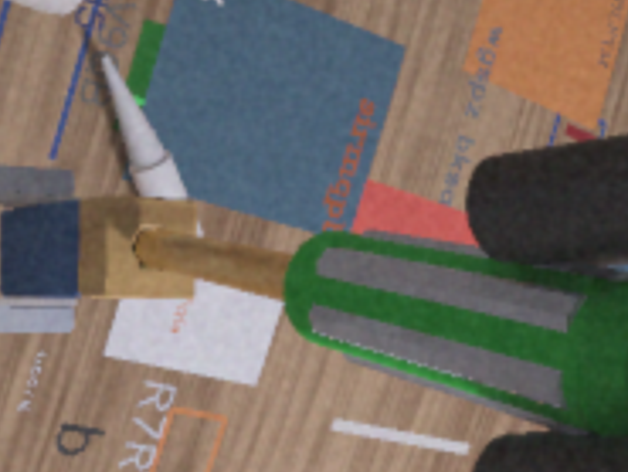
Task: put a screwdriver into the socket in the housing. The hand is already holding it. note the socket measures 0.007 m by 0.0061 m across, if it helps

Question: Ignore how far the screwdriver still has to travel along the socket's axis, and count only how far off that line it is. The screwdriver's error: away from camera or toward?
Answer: Toward the camera.
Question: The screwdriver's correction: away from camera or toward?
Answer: Away from the camera.
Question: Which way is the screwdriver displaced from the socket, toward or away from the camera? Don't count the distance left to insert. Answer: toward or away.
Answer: toward
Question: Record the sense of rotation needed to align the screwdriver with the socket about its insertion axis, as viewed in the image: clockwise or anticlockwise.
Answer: clockwise
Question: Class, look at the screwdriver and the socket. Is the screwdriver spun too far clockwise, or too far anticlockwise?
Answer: anticlockwise
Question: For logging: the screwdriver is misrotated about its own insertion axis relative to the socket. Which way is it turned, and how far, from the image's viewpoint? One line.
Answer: counterclockwise 17.8 degrees
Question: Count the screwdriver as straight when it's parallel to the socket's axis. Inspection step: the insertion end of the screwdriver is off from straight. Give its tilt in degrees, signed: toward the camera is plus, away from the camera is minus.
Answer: -6.5°
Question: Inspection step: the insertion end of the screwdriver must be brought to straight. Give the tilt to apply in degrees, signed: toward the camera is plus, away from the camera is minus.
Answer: 6.5°
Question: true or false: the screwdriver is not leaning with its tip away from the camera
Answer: false
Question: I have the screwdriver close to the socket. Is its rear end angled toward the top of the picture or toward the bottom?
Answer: Bottom
